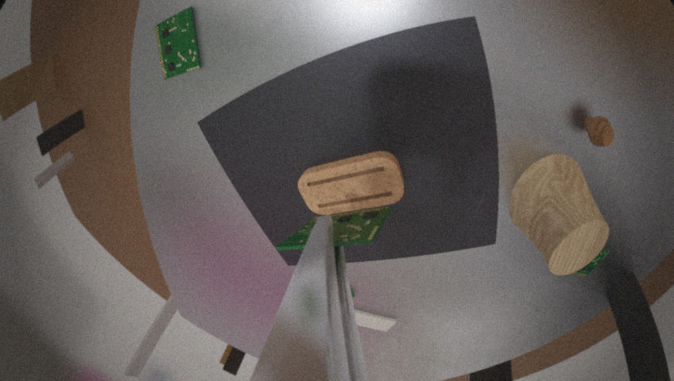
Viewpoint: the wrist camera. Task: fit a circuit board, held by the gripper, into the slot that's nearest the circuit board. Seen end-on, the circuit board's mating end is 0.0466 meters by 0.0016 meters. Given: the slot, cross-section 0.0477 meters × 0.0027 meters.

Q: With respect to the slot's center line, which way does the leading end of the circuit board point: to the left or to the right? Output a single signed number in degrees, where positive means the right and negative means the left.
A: +12.3

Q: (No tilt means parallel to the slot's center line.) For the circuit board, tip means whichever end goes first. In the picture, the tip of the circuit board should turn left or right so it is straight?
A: left

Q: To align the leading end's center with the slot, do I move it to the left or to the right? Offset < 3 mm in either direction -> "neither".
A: neither

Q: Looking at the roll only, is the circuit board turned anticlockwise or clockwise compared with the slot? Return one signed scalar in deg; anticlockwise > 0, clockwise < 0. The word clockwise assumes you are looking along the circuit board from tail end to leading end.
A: 0.0

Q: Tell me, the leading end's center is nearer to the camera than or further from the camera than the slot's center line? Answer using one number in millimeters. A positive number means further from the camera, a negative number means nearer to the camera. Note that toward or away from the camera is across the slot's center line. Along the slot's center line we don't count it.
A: +0.8

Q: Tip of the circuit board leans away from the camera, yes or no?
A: Yes

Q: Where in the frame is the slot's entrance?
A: (353, 200)

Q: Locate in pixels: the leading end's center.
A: (350, 213)

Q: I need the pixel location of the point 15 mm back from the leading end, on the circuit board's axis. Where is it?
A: (341, 222)

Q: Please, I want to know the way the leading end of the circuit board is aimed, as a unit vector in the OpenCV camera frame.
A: [0.36, -0.26, 0.90]

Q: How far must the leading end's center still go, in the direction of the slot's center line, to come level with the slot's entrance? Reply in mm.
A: 10.7 mm

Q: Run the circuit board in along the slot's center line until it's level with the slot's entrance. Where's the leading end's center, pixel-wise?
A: (354, 201)

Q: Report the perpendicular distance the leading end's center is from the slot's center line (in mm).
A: 1.2 mm
